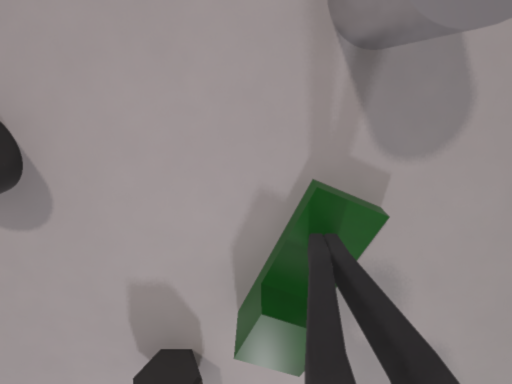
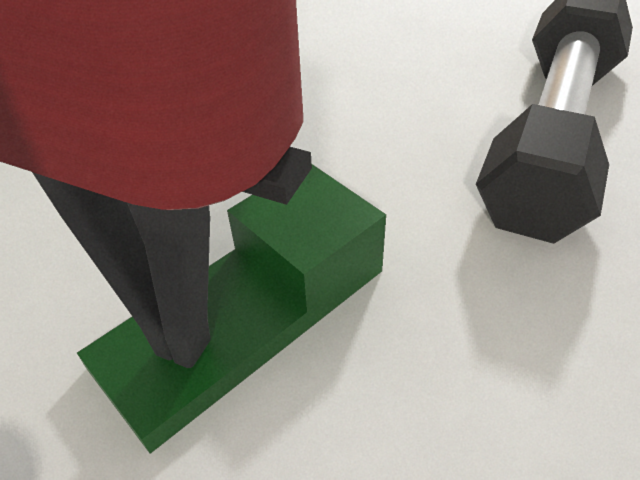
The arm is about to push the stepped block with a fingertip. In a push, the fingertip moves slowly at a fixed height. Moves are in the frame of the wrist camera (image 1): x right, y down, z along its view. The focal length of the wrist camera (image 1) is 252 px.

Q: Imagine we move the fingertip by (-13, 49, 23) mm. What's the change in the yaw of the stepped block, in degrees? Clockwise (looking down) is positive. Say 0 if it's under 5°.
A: 0

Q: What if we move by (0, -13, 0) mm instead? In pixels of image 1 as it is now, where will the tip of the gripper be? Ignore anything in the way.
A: (322, 223)
